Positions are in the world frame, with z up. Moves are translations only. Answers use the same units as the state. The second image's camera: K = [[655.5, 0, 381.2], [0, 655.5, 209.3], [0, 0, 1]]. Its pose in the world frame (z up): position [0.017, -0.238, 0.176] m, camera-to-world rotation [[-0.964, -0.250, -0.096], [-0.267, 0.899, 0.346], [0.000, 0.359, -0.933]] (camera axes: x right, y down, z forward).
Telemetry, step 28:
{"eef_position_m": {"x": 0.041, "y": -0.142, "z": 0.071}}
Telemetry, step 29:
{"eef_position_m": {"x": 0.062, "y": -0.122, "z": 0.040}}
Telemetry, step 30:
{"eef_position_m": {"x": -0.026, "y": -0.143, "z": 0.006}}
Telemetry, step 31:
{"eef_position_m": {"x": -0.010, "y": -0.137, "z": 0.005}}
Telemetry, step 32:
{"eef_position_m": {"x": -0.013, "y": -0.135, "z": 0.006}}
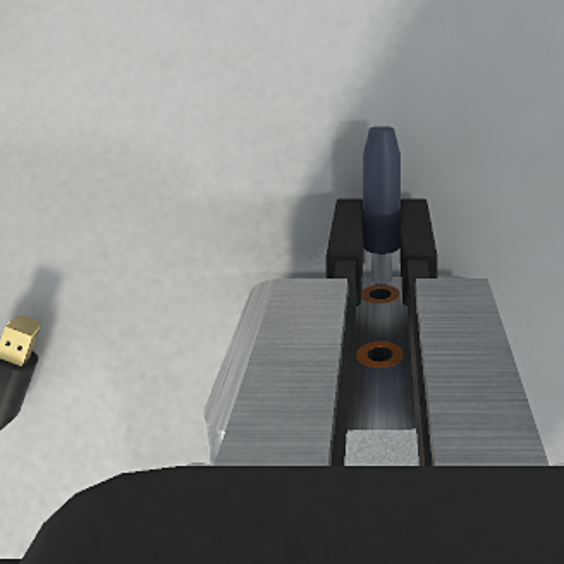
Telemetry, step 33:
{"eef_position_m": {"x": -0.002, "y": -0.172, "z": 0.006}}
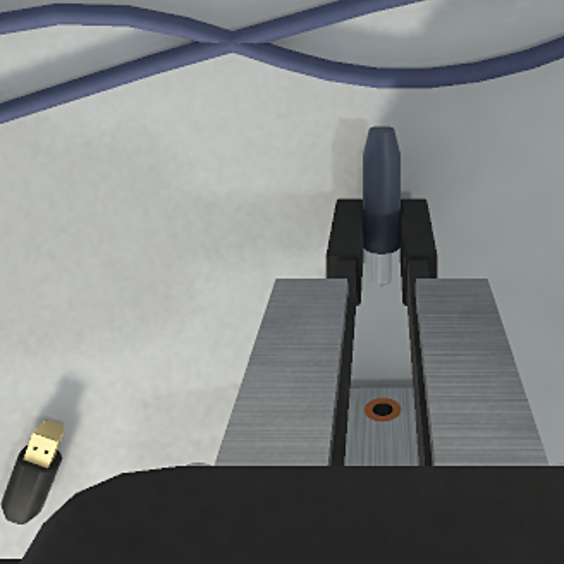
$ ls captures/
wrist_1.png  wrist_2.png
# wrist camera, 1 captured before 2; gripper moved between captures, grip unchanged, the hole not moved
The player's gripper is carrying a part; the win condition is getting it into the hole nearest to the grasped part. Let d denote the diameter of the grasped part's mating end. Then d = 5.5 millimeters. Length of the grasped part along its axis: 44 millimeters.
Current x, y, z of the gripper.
{"x": -0.002, "y": -0.172, "z": 0.006}

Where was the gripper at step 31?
{"x": -0.010, "y": -0.137, "z": 0.005}
